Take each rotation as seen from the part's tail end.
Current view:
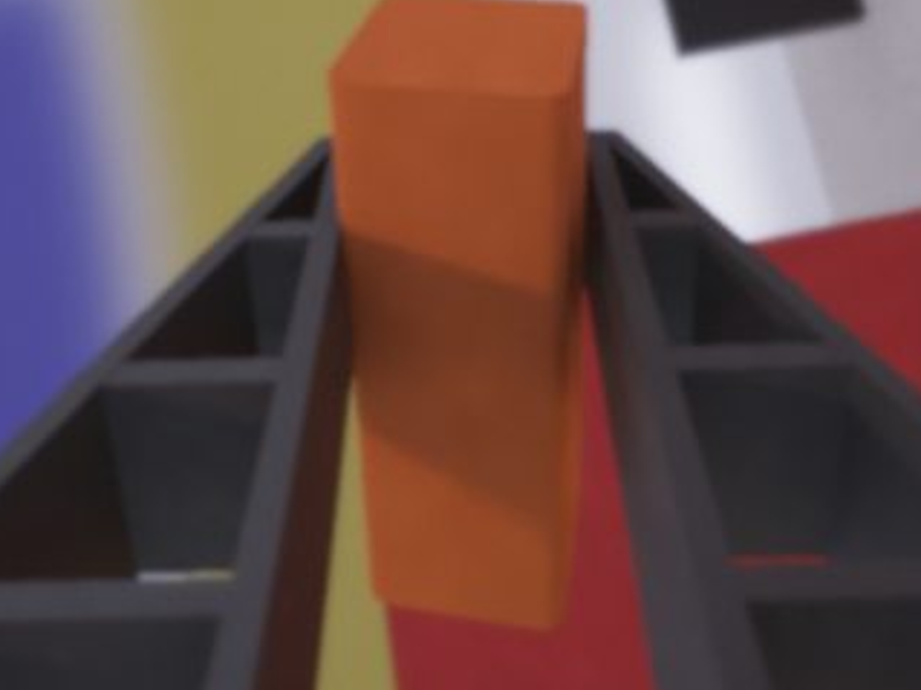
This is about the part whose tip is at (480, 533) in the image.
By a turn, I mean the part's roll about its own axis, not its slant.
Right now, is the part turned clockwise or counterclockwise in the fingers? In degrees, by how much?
Clockwise, 12 deg
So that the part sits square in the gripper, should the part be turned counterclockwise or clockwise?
Counterclockwise
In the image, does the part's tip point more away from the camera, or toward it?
Away
